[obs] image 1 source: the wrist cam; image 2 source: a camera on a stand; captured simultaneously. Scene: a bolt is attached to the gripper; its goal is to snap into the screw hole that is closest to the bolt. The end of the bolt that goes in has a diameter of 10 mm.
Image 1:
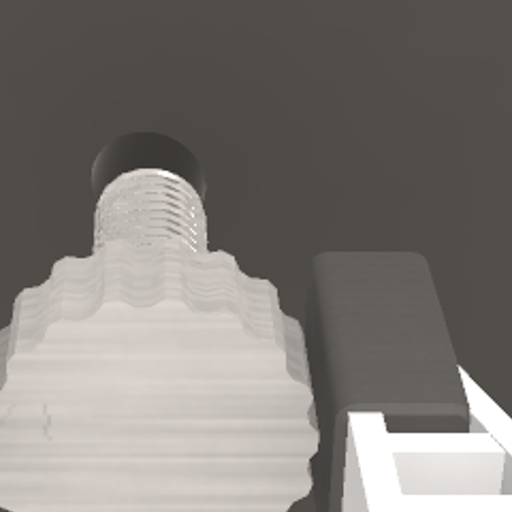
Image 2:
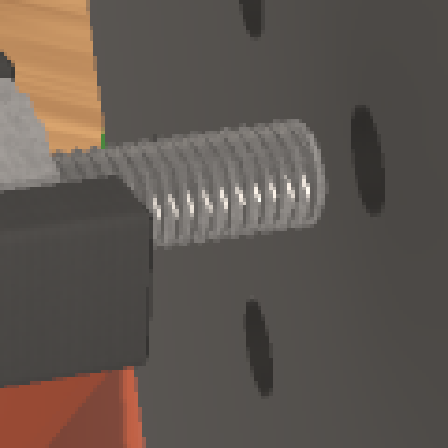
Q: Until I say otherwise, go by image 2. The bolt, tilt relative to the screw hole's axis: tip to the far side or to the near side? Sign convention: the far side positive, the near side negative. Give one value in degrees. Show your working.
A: Tip at (305,172)
10 mm back along its center line: (202,187)
If it were straight, that would be at (197,187)
The difference has a component of 3.9 px to the near side
At about 2.41 px/mm, that's 3.9 / 2.41 = 1.6 mm
Its tail end leans asin(1.6 / 10) = 9° that way, so its tip points to the far side
So: 9
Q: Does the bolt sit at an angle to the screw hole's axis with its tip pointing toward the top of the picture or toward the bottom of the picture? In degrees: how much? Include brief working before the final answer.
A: Tip at (305,172)
10 mm back along its center line: (202,187)
If it were straight, that would be at (197,187)
The difference has a component of 0.0 px toward the bottom of the picture
At about 11.23 px/mm, that's 0.0 / 11.23 = 0.0 mm
Its tail end leans asin(0.0 / 10) = 0° that way
So: 0°
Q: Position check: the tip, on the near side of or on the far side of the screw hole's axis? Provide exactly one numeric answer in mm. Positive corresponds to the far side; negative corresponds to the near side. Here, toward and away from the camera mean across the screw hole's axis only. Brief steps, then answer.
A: Image 2: tip at (305,172), screw hole at (367,160)
Image 1: tip at (149,216), screw hole at (148,183)
Let g be the gap along the axis, d the offset away from image 2's camera, and s the offset downward in image 2
s ≈ 0.3 mm
In image 2 it looks 5.7 mm out along the axis: 0.97 g + 0.25 d = 5.7
In image 1 it looks 1.0 mm across the axis (right is positive): -0.75 d + 0.66 s = 1.0
Solving: g = 6.2 mm, d = -1.1 mm
So: -1.1
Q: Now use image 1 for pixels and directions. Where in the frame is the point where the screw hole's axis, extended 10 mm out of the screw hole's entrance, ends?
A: (131,239)
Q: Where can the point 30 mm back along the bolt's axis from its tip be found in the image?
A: (150,397)
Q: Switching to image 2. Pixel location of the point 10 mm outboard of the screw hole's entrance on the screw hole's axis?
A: (261,175)
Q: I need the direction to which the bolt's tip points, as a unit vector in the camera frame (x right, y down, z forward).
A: [0.91, -0.15, 0.38]
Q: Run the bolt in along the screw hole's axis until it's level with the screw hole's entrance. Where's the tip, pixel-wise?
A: (370,163)
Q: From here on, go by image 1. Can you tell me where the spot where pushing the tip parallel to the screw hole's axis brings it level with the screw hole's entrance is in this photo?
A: (159,182)
